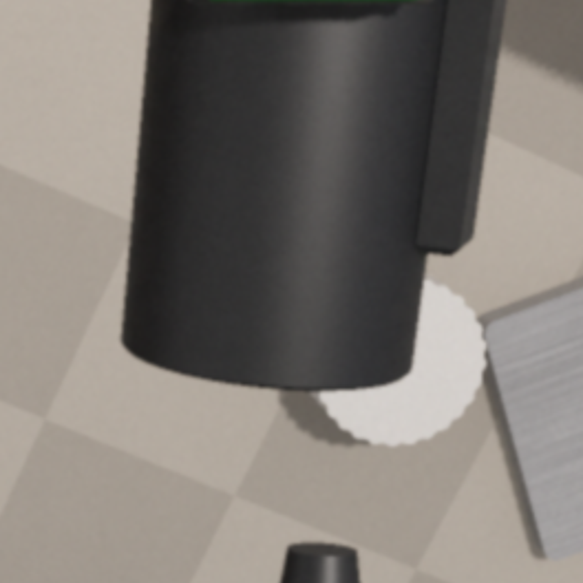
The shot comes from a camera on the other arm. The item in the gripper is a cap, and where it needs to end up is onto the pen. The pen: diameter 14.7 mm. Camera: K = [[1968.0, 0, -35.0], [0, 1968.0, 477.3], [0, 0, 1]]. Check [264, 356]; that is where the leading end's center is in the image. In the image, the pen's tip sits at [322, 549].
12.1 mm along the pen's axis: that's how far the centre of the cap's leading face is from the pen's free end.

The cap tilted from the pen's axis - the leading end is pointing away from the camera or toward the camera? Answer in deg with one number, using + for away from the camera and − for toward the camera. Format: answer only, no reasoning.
6.9
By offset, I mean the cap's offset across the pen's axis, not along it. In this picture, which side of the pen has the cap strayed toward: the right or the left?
It has strayed toward the left.
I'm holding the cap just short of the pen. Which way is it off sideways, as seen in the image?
Left.
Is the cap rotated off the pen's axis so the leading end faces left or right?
Left
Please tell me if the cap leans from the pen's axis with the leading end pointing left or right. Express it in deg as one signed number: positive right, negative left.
-3.5
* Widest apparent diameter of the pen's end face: 71 px
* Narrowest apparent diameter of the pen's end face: 13 px
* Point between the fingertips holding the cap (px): [285, 16]
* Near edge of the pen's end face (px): [322, 555]
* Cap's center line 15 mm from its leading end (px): [291, 112]
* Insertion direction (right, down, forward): [-0.03, 0.99, 0.16]
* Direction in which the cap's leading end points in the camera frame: [-0.06, 0.96, 0.29]
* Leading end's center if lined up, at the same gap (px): [332, 358]
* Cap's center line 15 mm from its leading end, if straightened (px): [276, 110]
